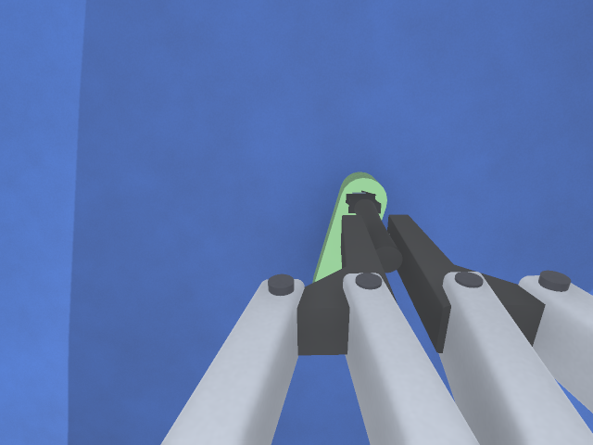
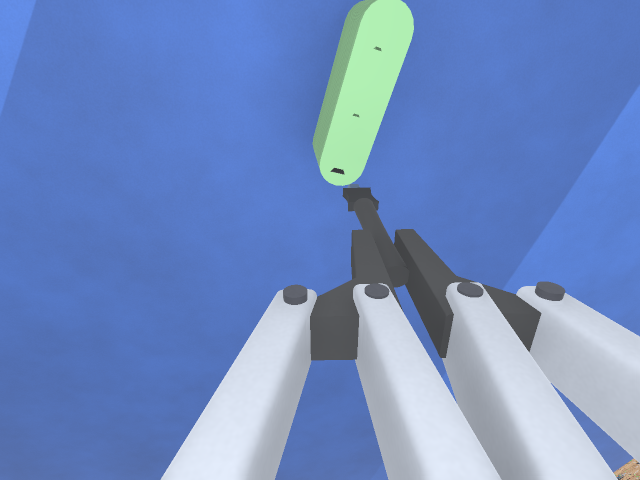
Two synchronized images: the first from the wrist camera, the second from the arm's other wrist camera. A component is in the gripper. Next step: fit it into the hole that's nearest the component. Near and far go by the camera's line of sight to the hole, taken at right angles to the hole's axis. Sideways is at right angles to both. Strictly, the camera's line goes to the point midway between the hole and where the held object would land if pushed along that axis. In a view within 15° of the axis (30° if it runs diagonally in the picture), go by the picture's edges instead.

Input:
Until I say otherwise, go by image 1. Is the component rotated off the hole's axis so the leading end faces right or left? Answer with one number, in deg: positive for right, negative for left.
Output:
-3

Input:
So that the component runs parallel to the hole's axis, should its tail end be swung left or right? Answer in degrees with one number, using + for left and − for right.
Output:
3

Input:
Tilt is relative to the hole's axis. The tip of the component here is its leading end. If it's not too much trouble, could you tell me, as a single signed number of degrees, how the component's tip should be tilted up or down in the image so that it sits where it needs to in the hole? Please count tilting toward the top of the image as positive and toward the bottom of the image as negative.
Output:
-5°

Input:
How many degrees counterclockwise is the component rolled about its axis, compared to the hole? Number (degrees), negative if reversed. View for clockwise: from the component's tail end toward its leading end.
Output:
16

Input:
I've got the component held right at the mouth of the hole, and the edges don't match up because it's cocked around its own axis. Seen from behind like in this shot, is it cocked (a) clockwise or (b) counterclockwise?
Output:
b

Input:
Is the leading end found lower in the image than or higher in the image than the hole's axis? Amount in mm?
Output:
higher, 2.1 mm

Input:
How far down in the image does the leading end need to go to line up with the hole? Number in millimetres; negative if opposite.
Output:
2.1
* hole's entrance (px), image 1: x=368, y=194
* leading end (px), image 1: x=358, y=193
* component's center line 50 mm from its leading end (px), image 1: x=375, y=234
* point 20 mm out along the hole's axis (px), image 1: x=372, y=202
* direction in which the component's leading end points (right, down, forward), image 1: [0.04, -0.31, 0.95]
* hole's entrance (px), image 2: x=338, y=170
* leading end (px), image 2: x=353, y=185
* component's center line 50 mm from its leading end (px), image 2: x=380, y=243
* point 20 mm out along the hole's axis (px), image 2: x=346, y=190
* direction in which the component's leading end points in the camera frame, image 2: [-0.07, -0.48, 0.87]
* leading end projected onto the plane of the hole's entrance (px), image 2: x=348, y=174
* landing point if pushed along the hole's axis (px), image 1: x=357, y=190

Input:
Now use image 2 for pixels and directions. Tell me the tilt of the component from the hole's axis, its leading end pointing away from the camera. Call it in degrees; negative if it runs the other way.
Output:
6

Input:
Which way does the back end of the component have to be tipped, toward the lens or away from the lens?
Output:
Away from the lens
